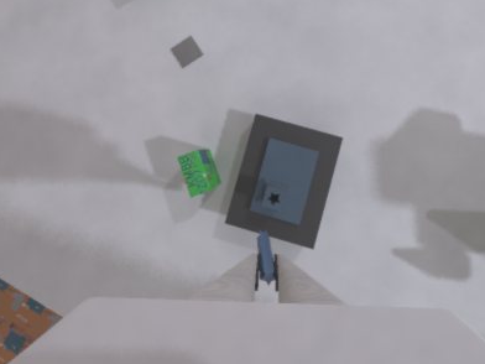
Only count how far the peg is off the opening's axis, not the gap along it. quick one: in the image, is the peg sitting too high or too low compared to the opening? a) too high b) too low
b

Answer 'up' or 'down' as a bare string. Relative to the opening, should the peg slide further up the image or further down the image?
up

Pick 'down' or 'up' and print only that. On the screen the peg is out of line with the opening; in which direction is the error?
down

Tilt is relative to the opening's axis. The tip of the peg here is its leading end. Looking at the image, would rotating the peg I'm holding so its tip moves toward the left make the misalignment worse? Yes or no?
Yes

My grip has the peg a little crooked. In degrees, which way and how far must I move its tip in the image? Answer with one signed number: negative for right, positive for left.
-4°

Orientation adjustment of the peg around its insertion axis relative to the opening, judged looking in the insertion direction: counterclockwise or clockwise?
clockwise

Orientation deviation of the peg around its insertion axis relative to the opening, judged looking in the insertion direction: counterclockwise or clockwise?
counterclockwise

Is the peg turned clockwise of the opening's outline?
No.

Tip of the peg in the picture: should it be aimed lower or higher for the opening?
lower

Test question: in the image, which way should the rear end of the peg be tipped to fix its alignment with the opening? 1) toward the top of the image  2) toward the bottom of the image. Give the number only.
1

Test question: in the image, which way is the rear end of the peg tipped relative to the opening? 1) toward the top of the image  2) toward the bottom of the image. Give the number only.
2

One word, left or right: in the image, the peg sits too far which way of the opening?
left

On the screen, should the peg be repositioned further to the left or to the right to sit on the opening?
It should be repositioned further to the right.

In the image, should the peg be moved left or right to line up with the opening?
Right
